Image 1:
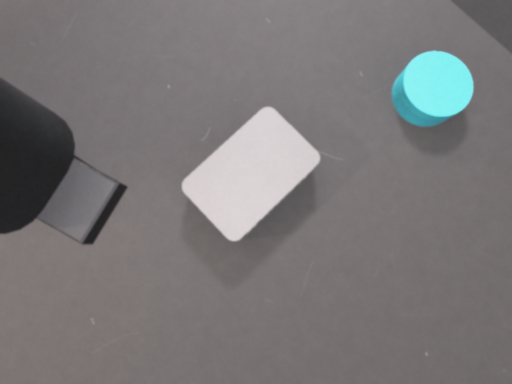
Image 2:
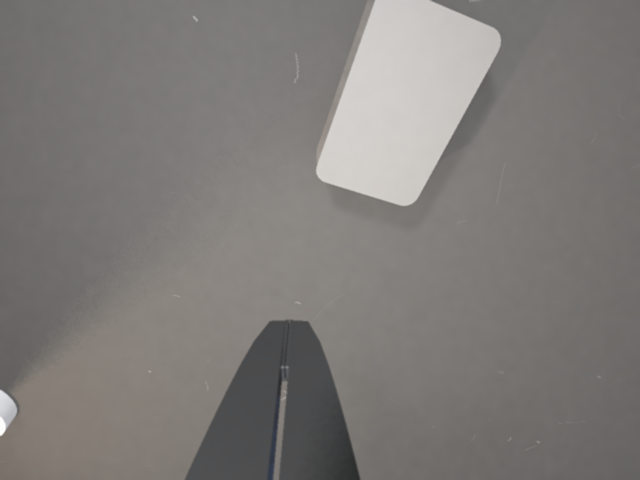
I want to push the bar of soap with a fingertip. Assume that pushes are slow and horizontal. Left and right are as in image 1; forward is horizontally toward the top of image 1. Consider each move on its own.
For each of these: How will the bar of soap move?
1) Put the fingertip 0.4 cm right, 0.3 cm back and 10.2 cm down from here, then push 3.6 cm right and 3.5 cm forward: It slides, and turns clockwise by about 15° (seen from above).
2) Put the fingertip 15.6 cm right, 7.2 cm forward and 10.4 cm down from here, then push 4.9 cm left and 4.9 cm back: It slides, and turns clockwise by about 10° (seen from above).
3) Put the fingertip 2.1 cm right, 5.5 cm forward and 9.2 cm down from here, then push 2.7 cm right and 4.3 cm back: It slides, and turns counterclockwise by about 30° (seen from above).
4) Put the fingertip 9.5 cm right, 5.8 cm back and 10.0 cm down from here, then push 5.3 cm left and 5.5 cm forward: It slides, and turns clockwise by about 30° (seen from above).
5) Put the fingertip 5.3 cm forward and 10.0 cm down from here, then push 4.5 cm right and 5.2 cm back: It slides, and turns counterclockwise by about 35° (seen from above).
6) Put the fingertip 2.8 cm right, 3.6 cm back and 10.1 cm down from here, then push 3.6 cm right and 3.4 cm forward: It slides, and turns counterclockwise by about 15° (seen from above).
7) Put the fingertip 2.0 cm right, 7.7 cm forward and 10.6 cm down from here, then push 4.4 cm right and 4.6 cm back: It slides along with almost no turn.
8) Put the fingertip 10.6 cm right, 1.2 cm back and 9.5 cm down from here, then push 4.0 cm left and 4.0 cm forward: It slides along with almost no turn.
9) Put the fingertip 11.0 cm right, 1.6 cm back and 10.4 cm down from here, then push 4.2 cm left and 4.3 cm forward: It slides along with almost no turn.
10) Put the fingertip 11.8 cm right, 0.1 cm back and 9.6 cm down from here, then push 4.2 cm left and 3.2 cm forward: It slides, and turns counterclockwise by about 20° (seen from above).
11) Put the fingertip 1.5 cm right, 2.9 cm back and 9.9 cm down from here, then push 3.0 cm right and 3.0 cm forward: It slides along with almost no turn.
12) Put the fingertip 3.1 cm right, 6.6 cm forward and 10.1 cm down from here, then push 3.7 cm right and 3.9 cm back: It slides along with almost no turn.
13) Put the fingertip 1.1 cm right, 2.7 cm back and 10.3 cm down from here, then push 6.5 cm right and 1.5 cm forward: It slides, and turns counterclockwise by about 30° (seen from above).
